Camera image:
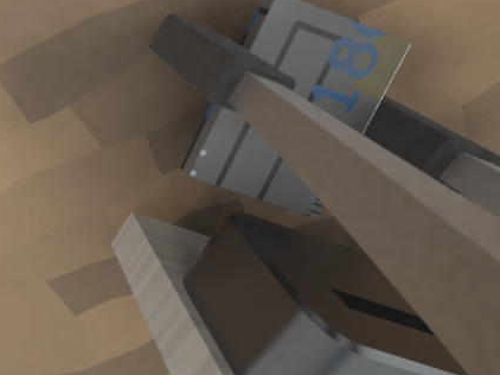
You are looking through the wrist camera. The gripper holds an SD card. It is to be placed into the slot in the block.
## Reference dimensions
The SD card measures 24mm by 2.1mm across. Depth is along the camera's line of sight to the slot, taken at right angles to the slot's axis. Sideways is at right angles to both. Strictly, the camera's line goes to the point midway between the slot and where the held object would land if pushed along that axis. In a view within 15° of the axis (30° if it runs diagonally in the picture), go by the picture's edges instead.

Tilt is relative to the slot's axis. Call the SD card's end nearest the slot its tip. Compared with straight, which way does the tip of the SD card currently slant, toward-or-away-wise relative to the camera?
Toward the camera
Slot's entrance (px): (413, 321)
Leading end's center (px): (248, 194)
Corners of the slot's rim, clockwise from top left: (329, 287), (472, 333), (497, 355), (348, 307)
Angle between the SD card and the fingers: 97°
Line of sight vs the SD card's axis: 74°
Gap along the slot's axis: 3 mm
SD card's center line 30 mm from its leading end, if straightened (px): (362, 38)
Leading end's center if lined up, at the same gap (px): (425, 308)
